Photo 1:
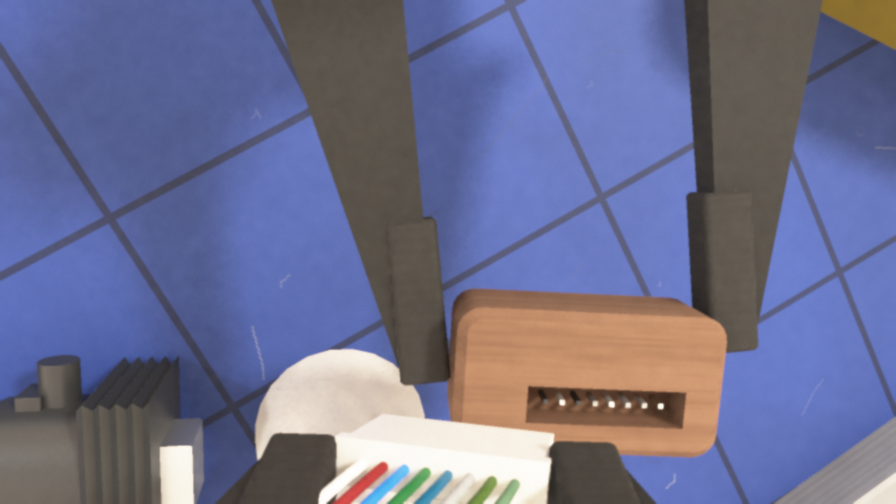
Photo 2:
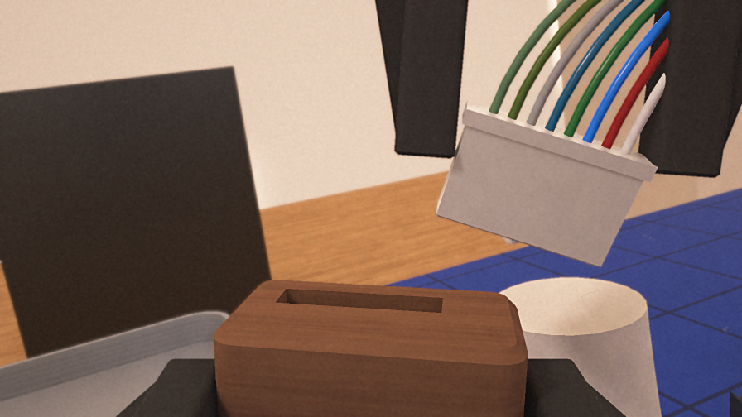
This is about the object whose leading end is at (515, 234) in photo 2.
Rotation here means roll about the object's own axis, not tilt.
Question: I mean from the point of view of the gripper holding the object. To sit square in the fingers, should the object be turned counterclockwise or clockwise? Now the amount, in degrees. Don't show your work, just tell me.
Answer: 2.0° counterclockwise
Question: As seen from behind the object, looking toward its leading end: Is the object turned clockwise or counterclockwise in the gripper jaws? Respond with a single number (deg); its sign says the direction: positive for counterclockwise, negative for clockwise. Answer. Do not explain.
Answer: -2.0
